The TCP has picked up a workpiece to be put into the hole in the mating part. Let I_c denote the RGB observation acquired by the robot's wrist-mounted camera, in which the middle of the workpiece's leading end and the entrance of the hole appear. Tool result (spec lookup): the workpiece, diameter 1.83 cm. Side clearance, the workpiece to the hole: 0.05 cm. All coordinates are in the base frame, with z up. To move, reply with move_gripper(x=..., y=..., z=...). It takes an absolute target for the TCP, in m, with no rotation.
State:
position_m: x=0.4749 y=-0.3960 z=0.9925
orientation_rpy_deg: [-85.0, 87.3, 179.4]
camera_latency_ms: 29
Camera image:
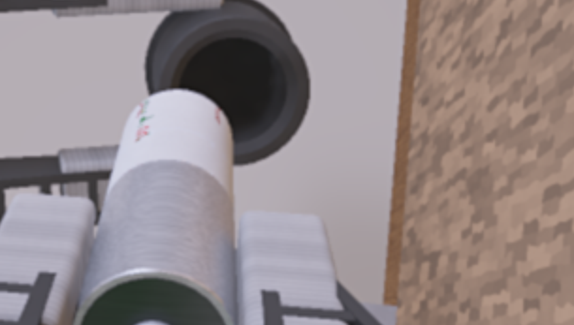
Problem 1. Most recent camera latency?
29 ms
